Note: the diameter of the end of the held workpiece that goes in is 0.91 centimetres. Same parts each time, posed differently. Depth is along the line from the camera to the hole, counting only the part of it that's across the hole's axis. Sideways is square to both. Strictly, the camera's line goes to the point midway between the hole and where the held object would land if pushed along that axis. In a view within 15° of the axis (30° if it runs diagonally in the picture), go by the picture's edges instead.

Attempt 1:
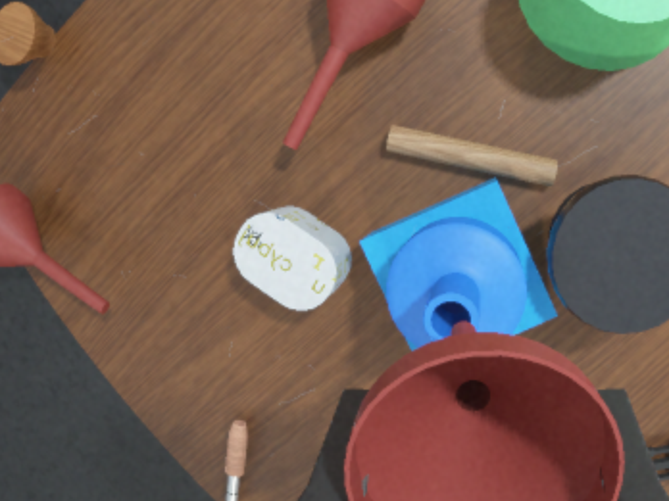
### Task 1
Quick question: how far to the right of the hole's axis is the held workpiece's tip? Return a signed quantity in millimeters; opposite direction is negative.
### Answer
4.4
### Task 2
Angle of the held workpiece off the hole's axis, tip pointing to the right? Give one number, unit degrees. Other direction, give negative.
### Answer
-4

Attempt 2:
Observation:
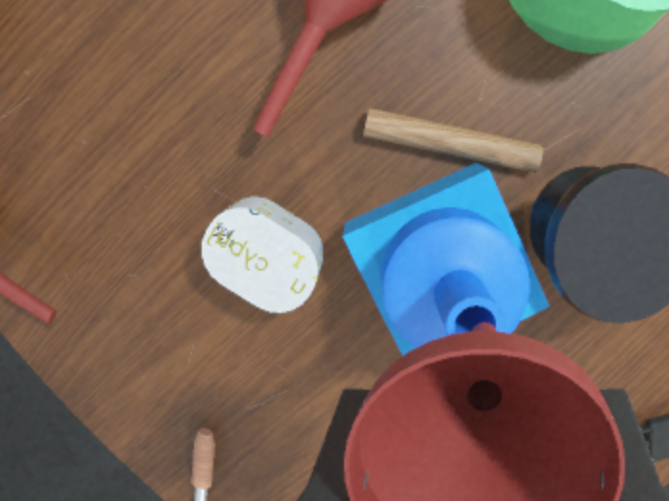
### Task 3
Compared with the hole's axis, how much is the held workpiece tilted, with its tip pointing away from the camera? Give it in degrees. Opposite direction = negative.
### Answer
7
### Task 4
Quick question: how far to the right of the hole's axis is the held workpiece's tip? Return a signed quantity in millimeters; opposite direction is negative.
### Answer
1.2
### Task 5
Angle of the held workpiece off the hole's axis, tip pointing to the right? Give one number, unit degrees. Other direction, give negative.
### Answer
8

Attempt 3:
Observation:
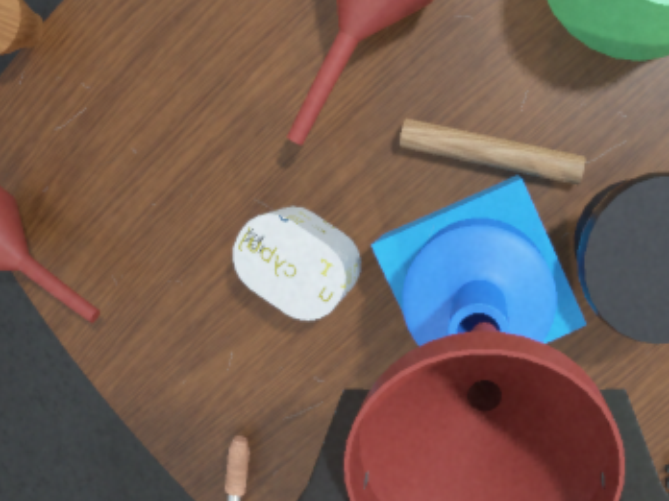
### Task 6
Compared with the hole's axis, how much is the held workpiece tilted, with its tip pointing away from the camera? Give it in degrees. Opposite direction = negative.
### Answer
0
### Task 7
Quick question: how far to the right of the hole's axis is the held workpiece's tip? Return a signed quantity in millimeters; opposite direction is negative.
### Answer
1.7
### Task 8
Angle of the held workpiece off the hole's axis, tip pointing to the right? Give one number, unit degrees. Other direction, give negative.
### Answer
0

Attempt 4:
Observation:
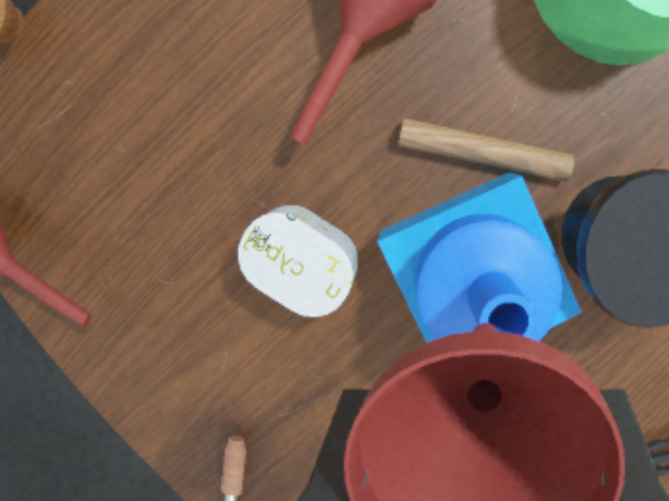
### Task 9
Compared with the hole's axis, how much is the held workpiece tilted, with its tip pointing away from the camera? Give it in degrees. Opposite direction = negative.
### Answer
4
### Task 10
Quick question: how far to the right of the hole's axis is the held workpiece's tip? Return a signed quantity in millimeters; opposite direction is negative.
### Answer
-8.1
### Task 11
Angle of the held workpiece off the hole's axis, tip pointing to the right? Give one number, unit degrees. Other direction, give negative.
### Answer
6

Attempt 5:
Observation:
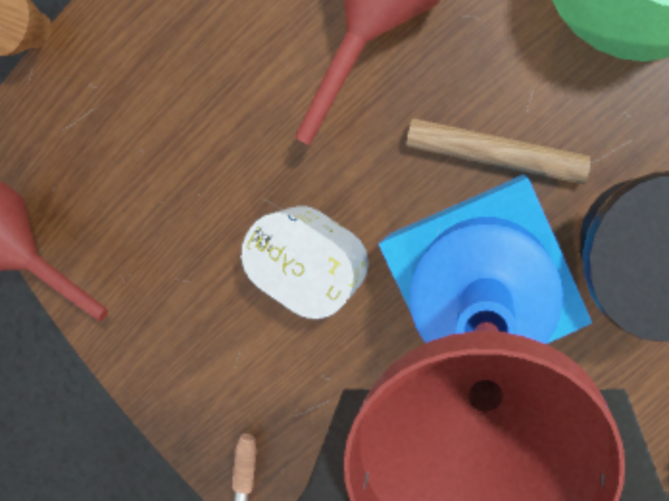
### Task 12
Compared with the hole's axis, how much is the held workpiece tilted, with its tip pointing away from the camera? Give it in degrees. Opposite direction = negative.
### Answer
0
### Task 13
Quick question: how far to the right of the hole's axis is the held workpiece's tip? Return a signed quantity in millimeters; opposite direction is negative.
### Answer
0.0
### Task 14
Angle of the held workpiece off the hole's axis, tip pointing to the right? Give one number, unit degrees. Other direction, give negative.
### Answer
0

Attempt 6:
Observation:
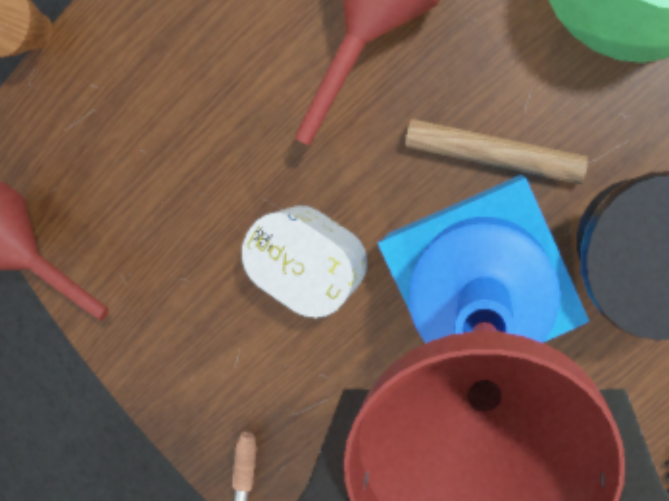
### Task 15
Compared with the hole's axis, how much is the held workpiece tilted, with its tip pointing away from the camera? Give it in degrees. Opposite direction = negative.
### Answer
0
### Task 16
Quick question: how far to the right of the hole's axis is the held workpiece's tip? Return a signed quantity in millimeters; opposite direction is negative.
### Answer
0.0
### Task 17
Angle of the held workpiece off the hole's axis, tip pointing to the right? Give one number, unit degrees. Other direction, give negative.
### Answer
0

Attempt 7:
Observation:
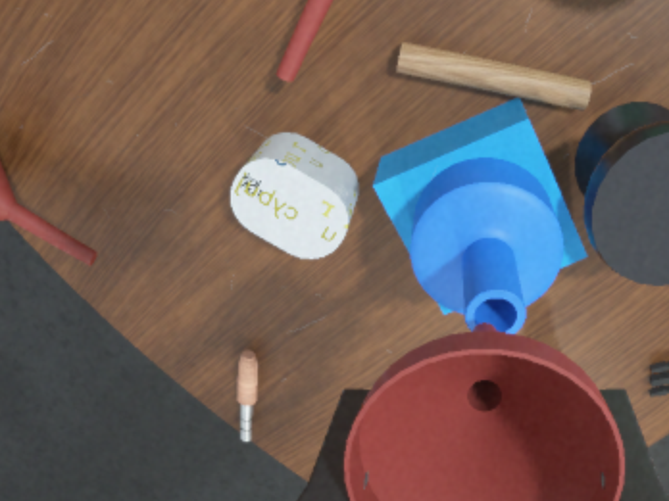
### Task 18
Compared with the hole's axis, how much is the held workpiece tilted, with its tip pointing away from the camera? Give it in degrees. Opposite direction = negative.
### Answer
19
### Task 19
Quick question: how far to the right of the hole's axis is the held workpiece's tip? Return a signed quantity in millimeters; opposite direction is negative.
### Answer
-3.8
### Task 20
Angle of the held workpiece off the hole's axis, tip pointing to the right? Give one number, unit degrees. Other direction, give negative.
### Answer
1

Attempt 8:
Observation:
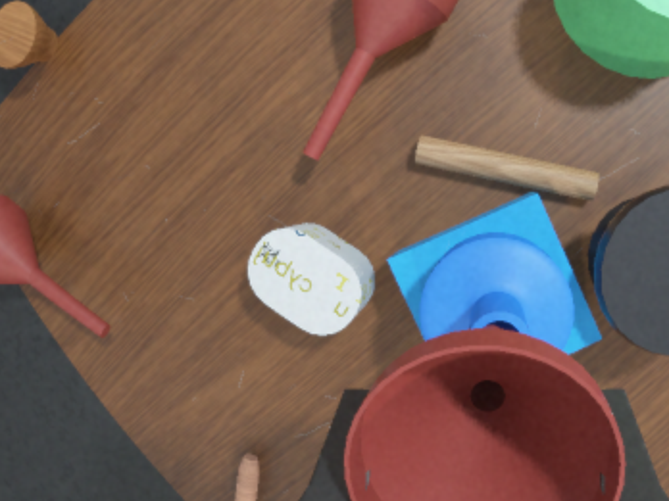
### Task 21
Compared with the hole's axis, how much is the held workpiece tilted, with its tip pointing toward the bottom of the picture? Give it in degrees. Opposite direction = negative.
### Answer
-2
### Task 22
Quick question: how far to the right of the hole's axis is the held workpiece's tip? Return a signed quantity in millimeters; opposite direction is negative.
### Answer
-2.6
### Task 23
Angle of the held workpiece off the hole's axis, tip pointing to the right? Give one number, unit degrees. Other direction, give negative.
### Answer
1
